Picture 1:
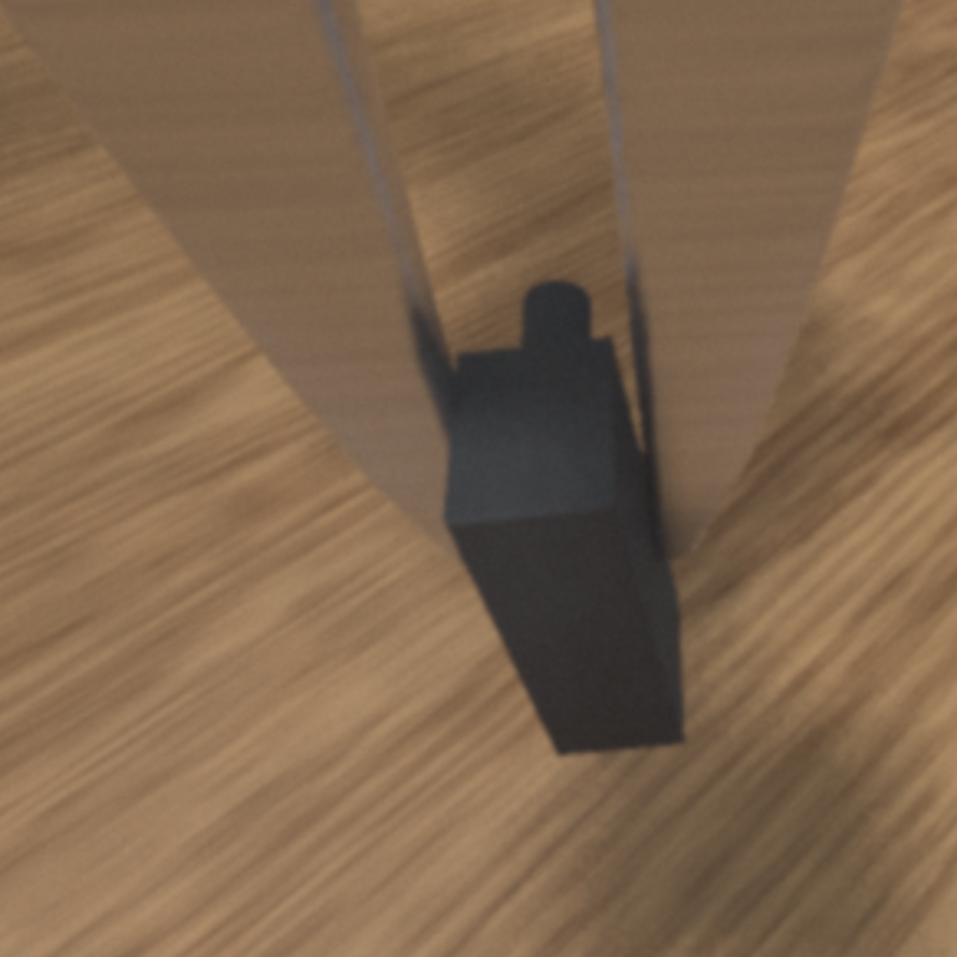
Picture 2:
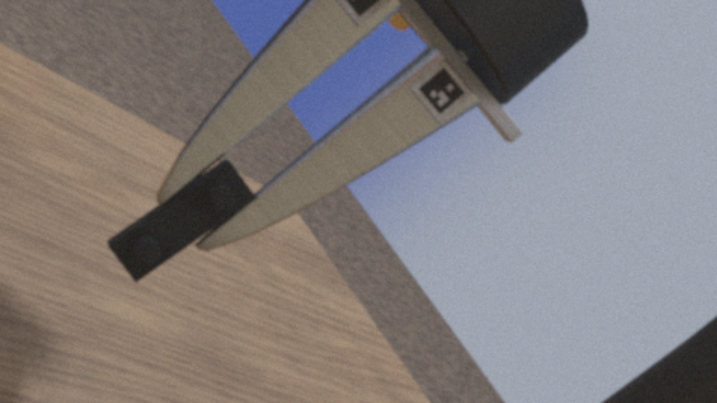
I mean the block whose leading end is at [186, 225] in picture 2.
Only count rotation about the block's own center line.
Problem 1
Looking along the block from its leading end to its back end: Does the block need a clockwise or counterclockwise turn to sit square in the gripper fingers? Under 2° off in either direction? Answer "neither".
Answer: counterclockwise
